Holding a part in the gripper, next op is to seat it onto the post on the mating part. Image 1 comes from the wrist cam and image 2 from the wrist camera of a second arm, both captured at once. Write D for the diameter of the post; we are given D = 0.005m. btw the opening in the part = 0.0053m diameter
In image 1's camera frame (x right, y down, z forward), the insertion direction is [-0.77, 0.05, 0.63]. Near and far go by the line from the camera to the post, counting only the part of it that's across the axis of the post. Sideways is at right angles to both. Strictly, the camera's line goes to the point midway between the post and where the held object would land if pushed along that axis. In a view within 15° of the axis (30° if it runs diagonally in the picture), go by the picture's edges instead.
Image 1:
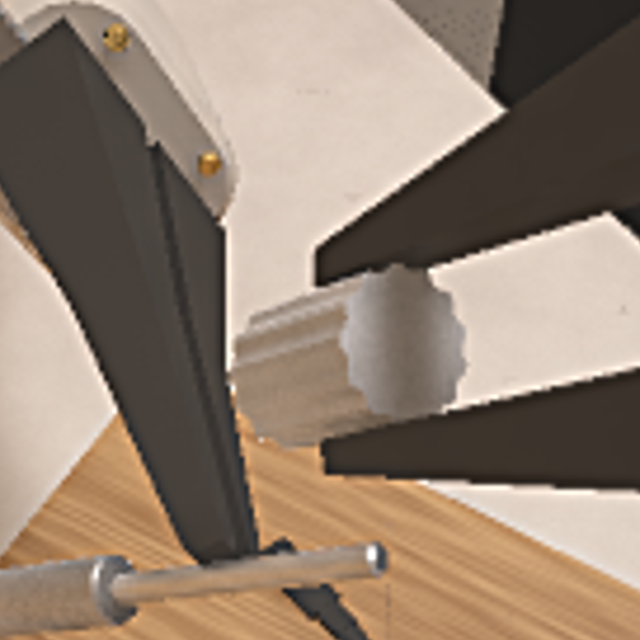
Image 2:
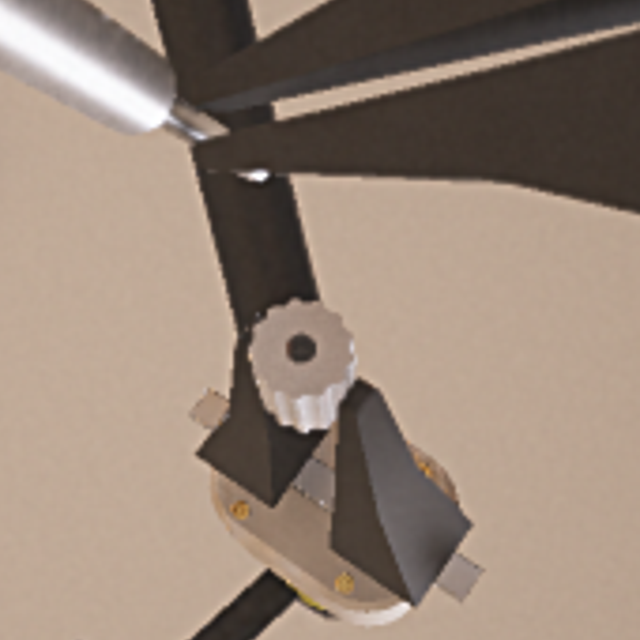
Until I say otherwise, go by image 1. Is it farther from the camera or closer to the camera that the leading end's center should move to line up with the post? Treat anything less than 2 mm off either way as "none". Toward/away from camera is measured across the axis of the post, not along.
farther
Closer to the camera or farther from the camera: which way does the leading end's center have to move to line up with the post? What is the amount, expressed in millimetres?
farther, 19.5 mm
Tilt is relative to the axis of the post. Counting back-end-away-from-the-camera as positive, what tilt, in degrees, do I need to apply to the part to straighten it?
19.4 degrees
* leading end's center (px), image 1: [289, 377]
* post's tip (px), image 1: [382, 559]
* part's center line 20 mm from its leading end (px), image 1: [390, 349]
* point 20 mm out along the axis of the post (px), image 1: [513, 544]
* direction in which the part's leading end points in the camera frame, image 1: [-0.53, -0.01, 0.85]
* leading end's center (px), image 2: [300, 348]
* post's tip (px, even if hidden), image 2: [256, 166]
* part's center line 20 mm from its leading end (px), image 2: [307, 381]
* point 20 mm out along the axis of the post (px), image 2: [290, 188]
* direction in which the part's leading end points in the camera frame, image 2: [-0.21, -0.32, -0.92]
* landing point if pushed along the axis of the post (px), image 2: [295, 347]
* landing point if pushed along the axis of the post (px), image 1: [269, 382]
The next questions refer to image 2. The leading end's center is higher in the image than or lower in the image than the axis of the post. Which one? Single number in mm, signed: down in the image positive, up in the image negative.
25.4
